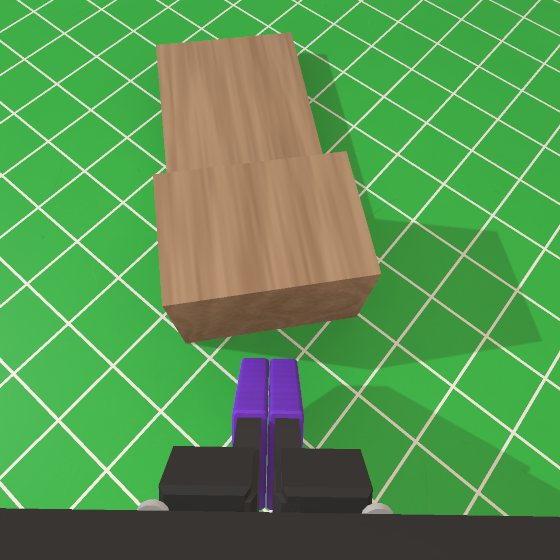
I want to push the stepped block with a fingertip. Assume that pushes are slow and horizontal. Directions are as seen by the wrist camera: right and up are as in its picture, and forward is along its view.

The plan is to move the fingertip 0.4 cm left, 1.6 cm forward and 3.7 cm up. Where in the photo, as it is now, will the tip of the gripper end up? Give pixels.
(258, 270)

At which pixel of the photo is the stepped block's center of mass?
(252, 198)

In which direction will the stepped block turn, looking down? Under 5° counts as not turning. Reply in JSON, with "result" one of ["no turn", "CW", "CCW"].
{"result": "no turn"}

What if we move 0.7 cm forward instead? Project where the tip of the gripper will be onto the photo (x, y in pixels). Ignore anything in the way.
(269, 392)
